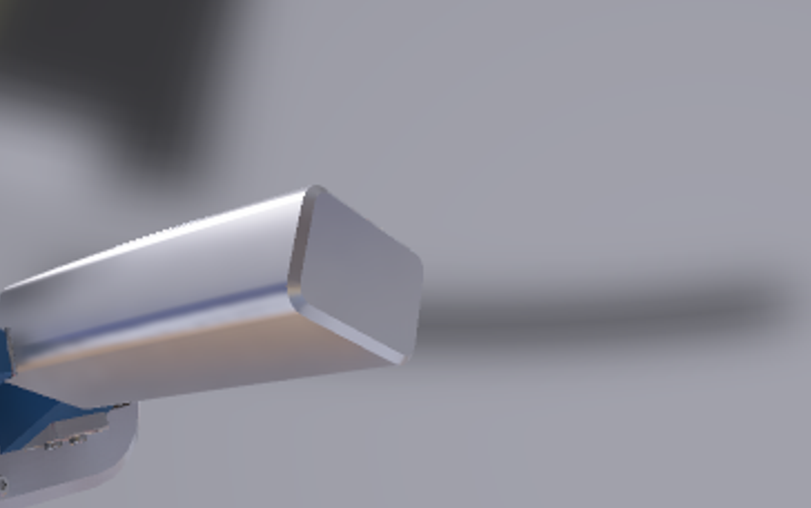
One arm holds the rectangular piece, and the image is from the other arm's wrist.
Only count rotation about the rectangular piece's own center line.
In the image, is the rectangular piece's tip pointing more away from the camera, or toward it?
Toward
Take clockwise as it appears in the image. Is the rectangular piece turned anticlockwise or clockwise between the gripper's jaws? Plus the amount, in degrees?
Clockwise, 24°
